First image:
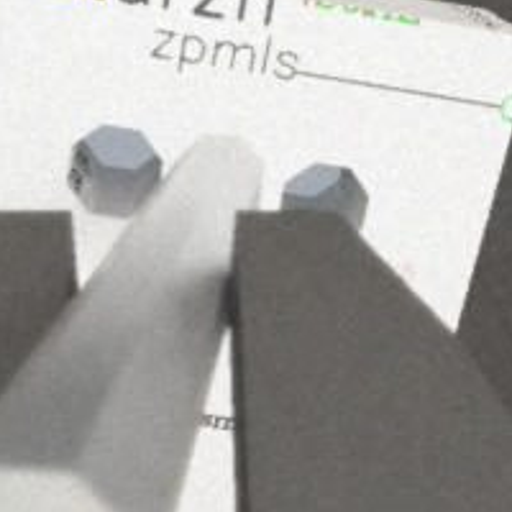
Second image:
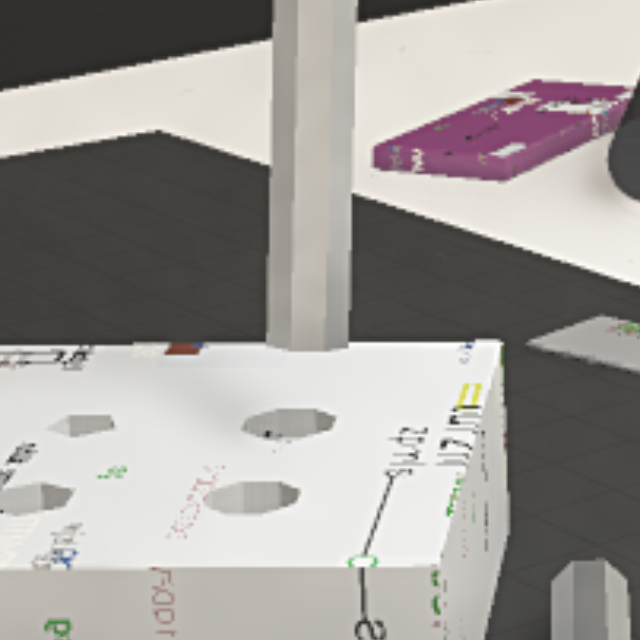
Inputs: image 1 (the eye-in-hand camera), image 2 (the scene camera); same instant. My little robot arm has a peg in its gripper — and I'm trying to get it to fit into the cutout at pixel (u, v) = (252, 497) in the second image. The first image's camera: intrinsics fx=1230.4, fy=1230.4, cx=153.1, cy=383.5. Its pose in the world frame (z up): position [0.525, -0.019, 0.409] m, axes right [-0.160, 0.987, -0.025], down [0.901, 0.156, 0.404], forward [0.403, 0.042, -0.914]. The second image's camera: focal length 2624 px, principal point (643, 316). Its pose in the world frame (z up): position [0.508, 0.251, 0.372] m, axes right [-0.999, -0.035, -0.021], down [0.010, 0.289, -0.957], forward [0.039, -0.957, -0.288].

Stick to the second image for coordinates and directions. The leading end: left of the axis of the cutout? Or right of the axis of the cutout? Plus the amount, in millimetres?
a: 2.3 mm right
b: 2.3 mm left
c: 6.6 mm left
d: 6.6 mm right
d

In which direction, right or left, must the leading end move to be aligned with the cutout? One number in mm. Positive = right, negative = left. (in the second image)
-6.6

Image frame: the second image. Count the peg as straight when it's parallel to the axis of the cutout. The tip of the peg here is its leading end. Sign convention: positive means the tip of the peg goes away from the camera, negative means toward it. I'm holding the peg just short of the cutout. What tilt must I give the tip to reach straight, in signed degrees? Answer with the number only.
6

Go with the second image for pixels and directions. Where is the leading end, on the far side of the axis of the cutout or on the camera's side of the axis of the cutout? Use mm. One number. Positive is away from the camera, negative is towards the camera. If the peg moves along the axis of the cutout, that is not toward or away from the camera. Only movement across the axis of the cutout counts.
+11.5

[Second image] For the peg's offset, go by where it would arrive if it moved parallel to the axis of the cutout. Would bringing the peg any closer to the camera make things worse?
No

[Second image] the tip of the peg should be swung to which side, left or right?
right

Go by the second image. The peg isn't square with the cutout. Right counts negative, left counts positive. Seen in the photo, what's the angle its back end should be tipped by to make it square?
5°
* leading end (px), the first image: (219, 177)
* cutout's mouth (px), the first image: (323, 207)
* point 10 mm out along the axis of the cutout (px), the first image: (333, 234)
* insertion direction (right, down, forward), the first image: [0.03, -0.40, 0.91]
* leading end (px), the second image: (307, 343)
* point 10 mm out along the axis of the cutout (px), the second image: (245, 404)
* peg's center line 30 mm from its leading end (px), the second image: (314, 57)
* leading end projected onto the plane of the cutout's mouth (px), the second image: (314, 455)
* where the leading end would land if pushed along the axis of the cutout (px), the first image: (216, 148)
